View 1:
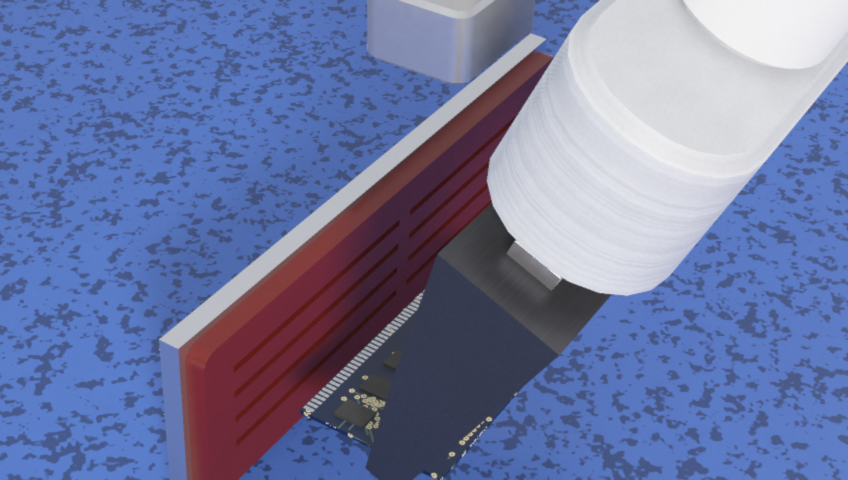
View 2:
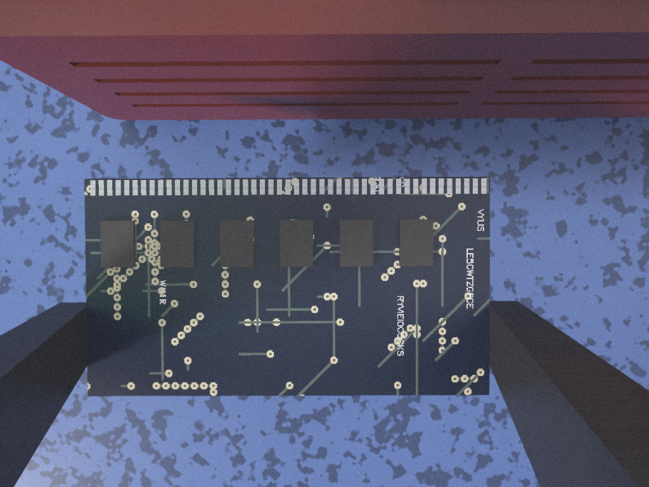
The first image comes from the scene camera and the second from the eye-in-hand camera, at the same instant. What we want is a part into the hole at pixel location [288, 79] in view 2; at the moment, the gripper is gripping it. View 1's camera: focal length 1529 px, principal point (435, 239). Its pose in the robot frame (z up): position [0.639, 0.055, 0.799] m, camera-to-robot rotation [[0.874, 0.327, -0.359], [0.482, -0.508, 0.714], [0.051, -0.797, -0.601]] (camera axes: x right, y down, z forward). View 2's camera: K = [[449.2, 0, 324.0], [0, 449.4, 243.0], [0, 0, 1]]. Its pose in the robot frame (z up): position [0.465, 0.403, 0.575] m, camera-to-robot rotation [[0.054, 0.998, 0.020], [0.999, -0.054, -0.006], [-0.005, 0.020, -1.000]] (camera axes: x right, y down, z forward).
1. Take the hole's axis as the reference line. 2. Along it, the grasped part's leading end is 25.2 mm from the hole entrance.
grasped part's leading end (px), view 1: (383, 329)
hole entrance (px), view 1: (321, 315)
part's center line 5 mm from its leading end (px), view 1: (396, 335)
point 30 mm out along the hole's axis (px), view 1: (395, 349)
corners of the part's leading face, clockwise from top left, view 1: (304, 405), (454, 259), (453, 263), (304, 408)
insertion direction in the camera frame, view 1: [-0.85, -0.35, 0.39]
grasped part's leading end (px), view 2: (287, 178)
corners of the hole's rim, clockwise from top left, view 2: (98, 78), (479, 76), (475, 80), (103, 82)
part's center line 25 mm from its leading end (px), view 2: (287, 283)
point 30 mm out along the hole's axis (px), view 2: (289, 200)
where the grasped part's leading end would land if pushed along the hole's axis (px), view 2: (286, 70)
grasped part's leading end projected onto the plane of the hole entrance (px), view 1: (321, 302)
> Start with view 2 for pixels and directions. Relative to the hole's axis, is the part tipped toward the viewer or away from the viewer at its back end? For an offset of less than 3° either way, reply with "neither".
neither
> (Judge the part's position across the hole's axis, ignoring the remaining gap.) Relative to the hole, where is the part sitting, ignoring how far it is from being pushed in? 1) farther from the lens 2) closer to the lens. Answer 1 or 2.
2
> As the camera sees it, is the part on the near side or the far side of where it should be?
the near side
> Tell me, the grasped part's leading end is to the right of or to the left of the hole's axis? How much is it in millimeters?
0.6 mm left
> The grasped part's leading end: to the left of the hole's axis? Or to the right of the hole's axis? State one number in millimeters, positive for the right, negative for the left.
-0.6
